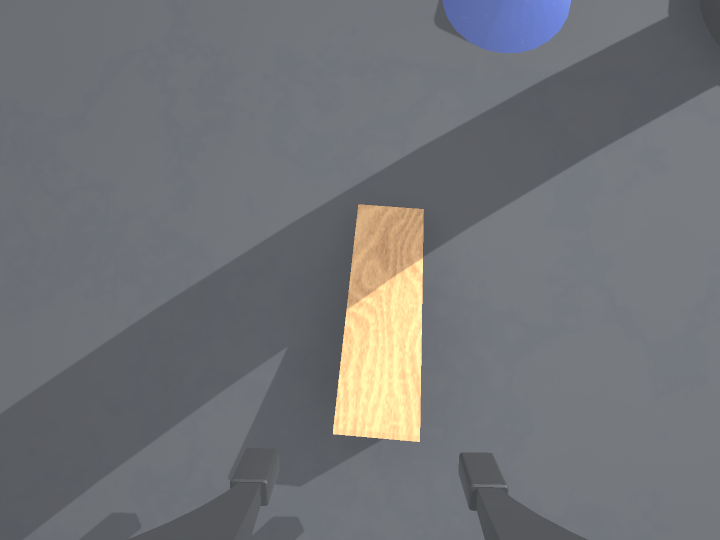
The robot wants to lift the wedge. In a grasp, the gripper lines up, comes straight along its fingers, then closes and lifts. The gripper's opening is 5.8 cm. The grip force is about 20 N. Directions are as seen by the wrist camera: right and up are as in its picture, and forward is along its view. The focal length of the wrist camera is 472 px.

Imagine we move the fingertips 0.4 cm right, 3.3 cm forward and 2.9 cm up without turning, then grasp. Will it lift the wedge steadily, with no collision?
No
